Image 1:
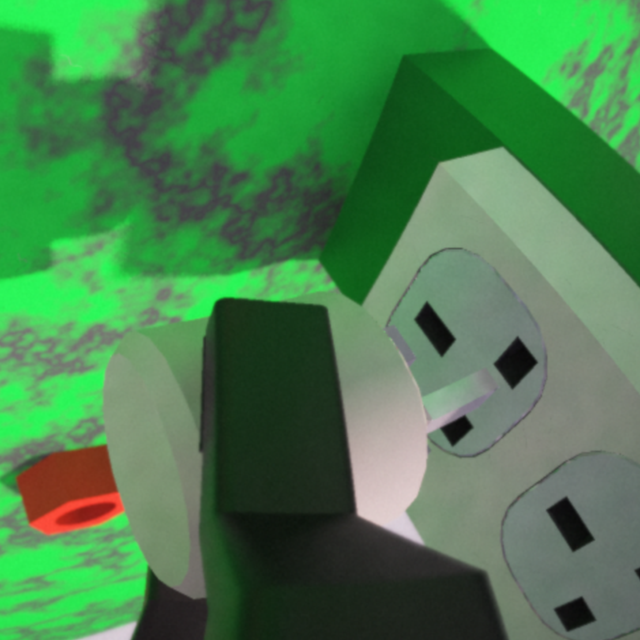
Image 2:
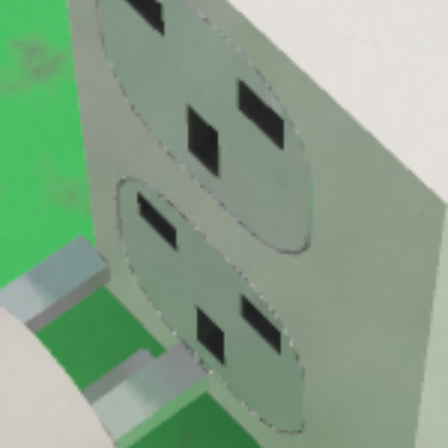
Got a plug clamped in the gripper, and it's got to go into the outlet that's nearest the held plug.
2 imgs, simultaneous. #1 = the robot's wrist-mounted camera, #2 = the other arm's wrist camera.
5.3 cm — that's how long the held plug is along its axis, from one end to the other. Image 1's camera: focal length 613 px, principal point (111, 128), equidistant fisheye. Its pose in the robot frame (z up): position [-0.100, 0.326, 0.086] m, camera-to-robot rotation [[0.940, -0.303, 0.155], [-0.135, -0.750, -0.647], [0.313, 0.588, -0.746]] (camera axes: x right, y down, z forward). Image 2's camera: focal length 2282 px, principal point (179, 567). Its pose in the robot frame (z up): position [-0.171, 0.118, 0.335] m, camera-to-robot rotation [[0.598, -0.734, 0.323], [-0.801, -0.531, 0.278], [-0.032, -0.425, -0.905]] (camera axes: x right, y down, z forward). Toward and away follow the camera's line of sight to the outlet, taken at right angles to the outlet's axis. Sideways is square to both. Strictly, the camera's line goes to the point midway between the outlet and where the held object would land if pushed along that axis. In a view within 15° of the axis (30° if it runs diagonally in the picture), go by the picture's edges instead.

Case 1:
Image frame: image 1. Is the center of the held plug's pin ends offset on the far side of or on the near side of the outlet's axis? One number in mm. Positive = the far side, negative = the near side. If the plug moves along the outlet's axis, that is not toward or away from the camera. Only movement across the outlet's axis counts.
-1
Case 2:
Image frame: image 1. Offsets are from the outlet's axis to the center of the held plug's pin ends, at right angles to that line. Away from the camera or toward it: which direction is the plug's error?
Toward the camera.
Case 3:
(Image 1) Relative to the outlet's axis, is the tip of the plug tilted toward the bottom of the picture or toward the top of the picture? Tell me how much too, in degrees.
down, 3°
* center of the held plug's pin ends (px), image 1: (423, 378)
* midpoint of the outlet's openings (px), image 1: (456, 358)
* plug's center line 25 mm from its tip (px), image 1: (310, 422)
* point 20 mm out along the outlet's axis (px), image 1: (378, 396)
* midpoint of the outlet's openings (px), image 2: (209, 308)
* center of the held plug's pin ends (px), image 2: (151, 343)
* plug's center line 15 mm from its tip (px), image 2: (66, 404)
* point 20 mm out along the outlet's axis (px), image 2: (99, 389)
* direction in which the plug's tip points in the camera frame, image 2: [0.79, -0.58, 0.21]
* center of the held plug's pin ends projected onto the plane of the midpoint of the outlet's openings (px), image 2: (207, 303)
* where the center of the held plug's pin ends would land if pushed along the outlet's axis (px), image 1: (459, 360)
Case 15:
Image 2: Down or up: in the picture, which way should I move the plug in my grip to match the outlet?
down
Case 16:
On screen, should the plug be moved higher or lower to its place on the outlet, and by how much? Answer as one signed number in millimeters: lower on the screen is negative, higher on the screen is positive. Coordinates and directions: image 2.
-1 mm
